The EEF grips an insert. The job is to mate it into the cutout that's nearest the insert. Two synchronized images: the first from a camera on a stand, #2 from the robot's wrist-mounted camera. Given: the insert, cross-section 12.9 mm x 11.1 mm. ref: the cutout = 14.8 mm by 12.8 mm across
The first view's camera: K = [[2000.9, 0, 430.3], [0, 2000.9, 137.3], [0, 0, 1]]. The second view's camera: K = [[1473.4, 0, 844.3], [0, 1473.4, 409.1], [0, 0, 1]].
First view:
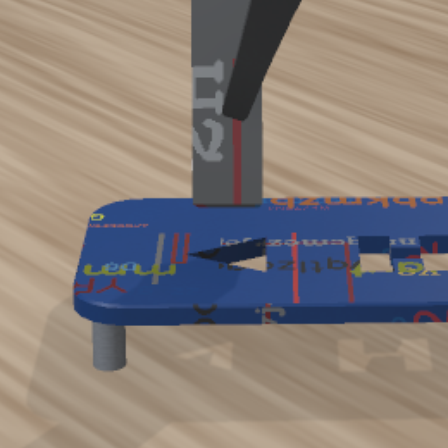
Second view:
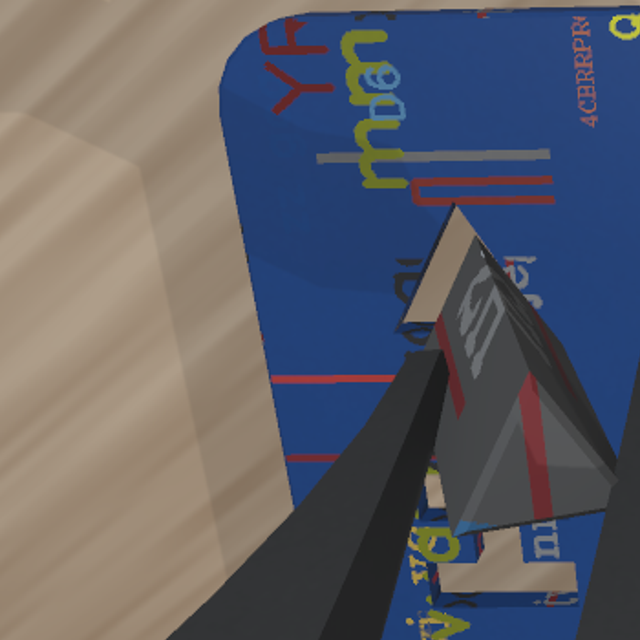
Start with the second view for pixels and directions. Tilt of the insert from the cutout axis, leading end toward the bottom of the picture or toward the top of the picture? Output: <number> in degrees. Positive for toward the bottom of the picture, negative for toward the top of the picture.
1
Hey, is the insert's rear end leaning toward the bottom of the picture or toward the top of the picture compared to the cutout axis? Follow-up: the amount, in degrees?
Up, 1 degree
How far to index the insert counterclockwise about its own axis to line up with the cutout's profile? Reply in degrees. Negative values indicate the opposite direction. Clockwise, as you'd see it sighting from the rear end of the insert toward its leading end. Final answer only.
0
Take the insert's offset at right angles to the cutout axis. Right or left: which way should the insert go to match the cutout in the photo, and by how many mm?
Left, 3.6 mm
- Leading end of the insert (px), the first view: (239, 207)
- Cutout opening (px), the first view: (239, 254)
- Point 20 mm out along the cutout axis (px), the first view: (238, 134)
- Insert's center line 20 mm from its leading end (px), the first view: (238, 82)
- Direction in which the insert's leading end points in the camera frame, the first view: [0.01, 1.00, -0.03]
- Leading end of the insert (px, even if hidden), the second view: (485, 312)
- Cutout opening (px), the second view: (464, 289)
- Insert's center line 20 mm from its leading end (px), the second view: (512, 390)
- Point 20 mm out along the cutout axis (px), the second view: (400, 367)
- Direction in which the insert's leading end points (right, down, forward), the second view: [-0.32, -0.36, 0.88]
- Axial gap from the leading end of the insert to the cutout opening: 6.6 mm
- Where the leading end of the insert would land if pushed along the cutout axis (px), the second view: (502, 289)
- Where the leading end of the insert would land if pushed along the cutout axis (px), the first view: (239, 246)
